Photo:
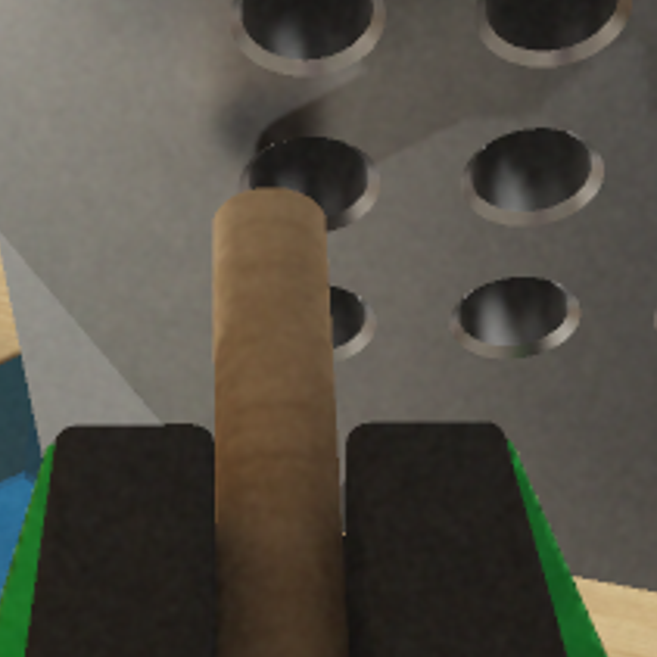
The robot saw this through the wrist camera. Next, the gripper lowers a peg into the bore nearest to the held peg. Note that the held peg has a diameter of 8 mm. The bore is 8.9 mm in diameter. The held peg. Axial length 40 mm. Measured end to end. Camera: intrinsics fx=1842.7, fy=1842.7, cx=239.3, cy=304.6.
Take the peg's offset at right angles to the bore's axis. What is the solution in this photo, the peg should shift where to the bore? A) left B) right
B
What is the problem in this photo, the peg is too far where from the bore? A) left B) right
A
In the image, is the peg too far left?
Yes
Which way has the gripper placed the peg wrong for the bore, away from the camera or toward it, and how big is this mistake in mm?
Toward the camera, 1.5 mm.
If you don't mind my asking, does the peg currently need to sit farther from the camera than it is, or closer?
farther
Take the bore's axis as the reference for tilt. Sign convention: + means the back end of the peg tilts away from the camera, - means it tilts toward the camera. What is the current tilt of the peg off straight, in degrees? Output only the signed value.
+3
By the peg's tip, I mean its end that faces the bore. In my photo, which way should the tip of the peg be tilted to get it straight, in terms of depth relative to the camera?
Away from the camera
